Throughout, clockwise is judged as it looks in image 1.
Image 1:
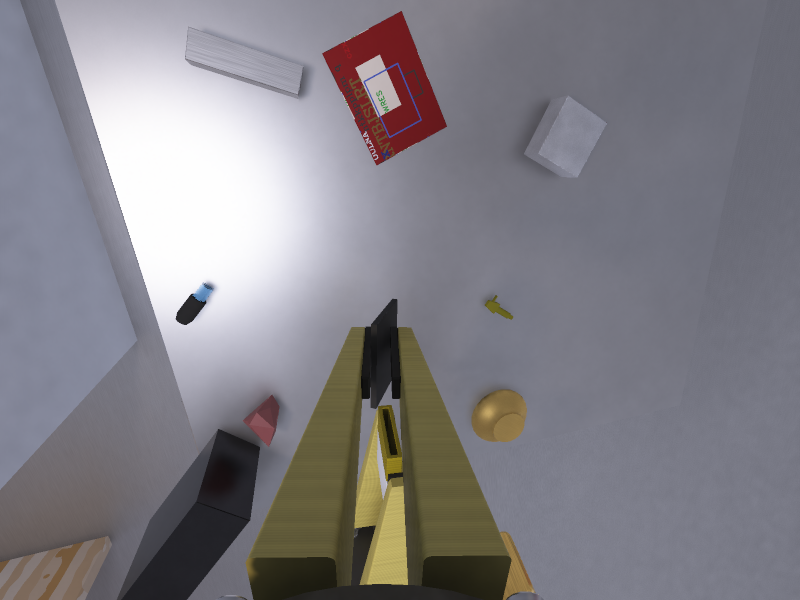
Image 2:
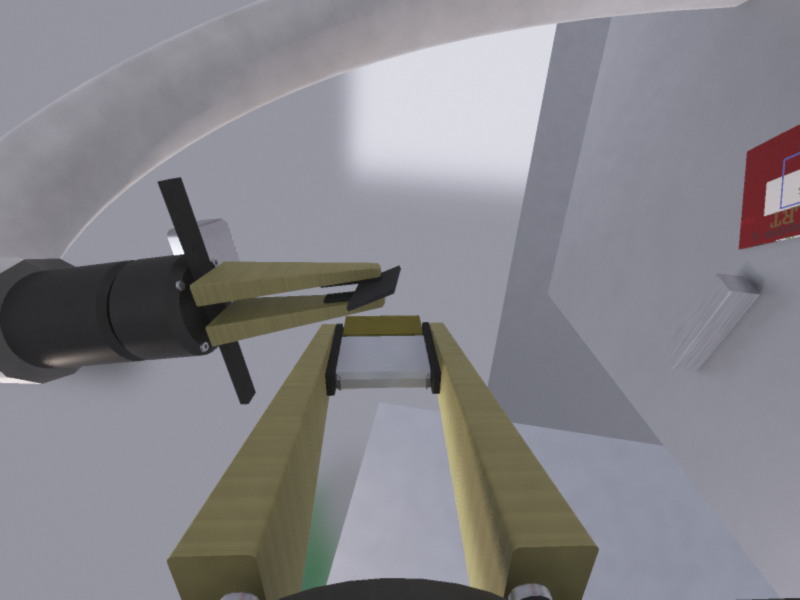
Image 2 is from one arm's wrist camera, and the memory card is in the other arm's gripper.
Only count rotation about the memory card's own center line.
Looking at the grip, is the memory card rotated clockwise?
Yes
